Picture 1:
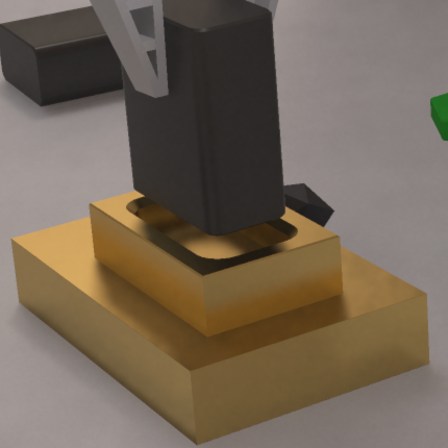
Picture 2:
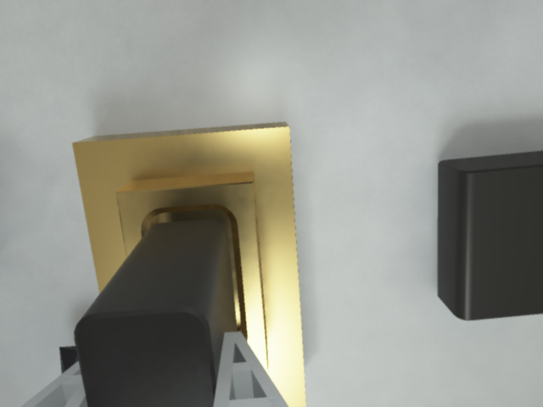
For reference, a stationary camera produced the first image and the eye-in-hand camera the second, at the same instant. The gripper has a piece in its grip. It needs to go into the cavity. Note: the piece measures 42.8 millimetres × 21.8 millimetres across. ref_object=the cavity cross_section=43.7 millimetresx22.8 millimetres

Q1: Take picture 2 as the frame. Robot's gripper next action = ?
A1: It's lined up and straight, so guide it straight in.

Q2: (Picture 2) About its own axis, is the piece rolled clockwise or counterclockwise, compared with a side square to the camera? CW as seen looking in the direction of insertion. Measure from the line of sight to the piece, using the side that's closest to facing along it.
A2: counterclockwise
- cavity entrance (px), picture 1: (210, 218)
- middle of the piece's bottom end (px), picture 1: (207, 201)
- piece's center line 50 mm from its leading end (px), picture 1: (190, 2)
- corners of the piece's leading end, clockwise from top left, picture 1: (131, 187), (202, 167), (289, 215), (213, 238)
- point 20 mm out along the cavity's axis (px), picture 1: (203, 141)
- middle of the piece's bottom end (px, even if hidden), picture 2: (194, 294)
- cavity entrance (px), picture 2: (196, 286)
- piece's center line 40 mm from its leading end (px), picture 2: (167, 387)
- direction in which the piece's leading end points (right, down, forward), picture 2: [-0.02, -0.25, 0.97]
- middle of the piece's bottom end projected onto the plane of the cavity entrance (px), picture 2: (196, 287)
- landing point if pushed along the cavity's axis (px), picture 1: (209, 218)
